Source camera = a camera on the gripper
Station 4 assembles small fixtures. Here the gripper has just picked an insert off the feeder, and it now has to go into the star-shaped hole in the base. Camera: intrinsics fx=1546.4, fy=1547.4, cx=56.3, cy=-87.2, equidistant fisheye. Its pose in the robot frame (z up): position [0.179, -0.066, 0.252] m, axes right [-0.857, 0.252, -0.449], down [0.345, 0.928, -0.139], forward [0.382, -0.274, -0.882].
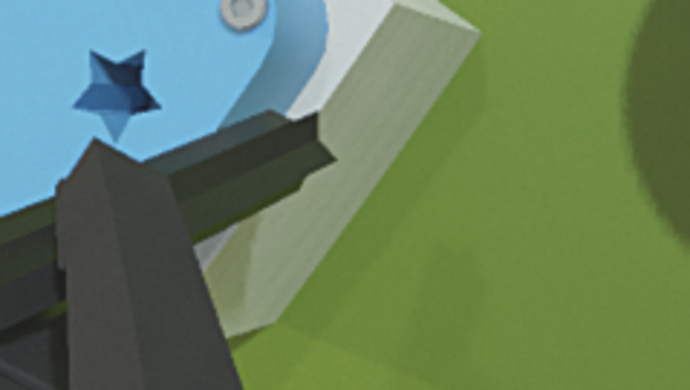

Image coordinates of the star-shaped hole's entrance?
(116, 91)
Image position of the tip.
(298, 145)
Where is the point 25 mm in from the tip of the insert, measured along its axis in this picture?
(192, 194)
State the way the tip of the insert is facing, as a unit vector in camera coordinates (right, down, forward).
[0.55, -0.07, 0.83]
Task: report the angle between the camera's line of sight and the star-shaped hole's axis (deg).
25
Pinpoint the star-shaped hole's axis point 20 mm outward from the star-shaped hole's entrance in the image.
(40, 85)
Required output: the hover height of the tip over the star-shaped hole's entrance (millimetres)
4
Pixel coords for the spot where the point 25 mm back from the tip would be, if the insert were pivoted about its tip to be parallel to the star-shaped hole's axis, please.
(220, 144)
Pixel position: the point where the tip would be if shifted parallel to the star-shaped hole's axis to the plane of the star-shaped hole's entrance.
(308, 145)
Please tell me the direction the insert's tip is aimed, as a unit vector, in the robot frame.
[-0.18, -0.15, -0.97]
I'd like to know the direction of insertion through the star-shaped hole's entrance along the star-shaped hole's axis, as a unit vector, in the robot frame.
[0.00, 0.00, -1.00]
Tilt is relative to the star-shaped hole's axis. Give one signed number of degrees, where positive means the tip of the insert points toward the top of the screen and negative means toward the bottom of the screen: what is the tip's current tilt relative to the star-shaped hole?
12
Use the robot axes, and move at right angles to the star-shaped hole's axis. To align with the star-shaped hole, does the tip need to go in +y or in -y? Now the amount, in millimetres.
13 mm -y
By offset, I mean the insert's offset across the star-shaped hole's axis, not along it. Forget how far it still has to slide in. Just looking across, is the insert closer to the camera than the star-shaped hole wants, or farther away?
closer
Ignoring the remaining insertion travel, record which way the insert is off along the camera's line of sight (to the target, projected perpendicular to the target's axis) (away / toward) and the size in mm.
Toward, 25 mm
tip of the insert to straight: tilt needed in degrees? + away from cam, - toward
+7°
